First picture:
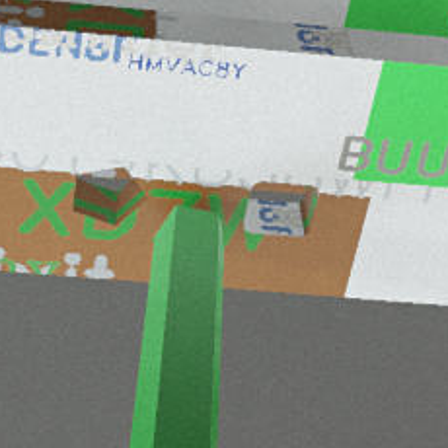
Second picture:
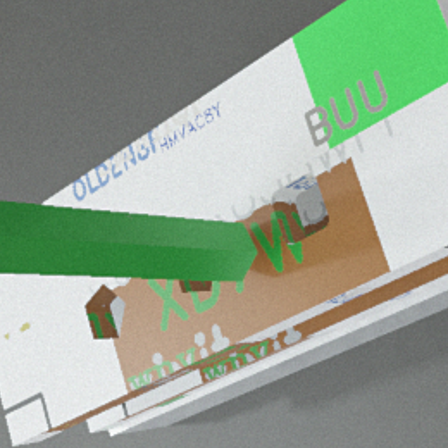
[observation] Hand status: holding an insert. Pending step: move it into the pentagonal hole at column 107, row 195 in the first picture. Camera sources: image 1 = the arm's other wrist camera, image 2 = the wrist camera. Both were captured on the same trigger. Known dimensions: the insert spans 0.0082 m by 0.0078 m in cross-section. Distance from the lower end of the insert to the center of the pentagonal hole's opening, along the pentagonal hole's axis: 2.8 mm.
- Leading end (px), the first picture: [191, 233]
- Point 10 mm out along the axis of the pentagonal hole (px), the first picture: [105, 260]
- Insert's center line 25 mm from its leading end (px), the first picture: [179, 405]
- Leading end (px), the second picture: [236, 252]
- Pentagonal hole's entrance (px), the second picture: [194, 265]
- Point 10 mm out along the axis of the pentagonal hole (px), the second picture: [147, 265]
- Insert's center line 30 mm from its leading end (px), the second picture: [53, 241]
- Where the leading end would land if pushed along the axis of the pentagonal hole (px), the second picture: [248, 252]
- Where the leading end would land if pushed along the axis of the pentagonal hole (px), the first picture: [190, 216]

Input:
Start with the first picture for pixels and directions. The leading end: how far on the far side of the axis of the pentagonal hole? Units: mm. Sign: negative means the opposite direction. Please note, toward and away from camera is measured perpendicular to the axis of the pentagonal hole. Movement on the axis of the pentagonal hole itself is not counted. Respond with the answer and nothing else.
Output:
+3.4

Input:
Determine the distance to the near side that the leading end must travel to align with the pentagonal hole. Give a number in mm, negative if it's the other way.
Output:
+3.4

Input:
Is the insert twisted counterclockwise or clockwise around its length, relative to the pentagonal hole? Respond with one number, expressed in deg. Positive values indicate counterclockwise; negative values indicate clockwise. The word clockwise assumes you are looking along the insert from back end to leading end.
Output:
-21.7

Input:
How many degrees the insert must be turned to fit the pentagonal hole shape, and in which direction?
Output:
21.7° counterclockwise

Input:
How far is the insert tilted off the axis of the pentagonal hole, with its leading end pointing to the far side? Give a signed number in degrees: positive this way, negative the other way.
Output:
+5.2

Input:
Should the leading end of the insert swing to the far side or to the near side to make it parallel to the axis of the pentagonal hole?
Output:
Near side

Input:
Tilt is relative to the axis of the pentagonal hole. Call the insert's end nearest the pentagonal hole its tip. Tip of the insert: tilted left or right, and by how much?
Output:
Right by 5.3°

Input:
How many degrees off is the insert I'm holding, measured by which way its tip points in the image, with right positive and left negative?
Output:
5.3°

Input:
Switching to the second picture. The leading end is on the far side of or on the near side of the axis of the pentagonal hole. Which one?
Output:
Near side

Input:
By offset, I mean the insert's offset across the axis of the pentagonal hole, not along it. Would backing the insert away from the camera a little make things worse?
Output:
No
